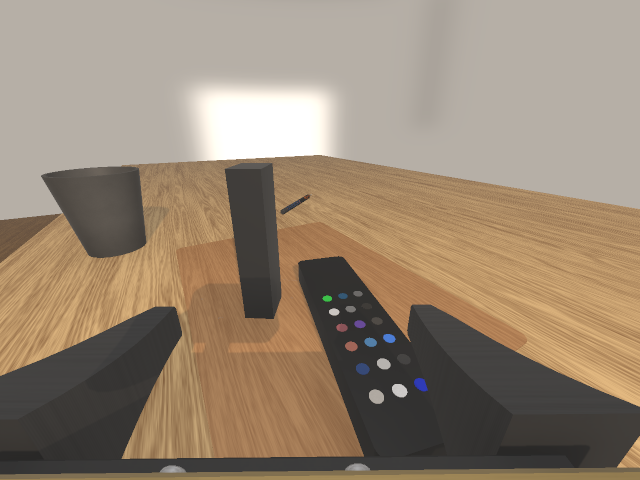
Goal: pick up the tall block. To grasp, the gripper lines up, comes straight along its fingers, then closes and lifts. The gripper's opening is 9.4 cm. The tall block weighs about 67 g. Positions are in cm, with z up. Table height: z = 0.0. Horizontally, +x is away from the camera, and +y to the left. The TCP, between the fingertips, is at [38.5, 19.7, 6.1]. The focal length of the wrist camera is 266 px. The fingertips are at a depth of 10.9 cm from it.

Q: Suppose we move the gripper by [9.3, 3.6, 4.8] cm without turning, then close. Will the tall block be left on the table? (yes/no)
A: no

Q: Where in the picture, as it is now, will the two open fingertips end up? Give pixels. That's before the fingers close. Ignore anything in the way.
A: [178, 168] and [320, 167]

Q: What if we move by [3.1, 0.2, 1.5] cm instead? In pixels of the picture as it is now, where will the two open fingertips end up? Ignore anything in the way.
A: [198, 253] and [388, 252]

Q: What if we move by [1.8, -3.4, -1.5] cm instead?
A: [273, 319] and [462, 317]

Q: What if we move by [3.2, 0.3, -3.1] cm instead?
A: [213, 326] and [379, 325]

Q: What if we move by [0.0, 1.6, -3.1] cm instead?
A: [157, 376] and [364, 374]

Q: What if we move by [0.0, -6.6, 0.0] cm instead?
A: [341, 319] and [570, 317]

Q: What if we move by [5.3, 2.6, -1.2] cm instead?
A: [183, 278] and [337, 277]

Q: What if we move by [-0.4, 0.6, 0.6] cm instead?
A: [154, 314] and [398, 313]

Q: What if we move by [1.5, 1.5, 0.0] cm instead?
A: [161, 298] and [365, 296]
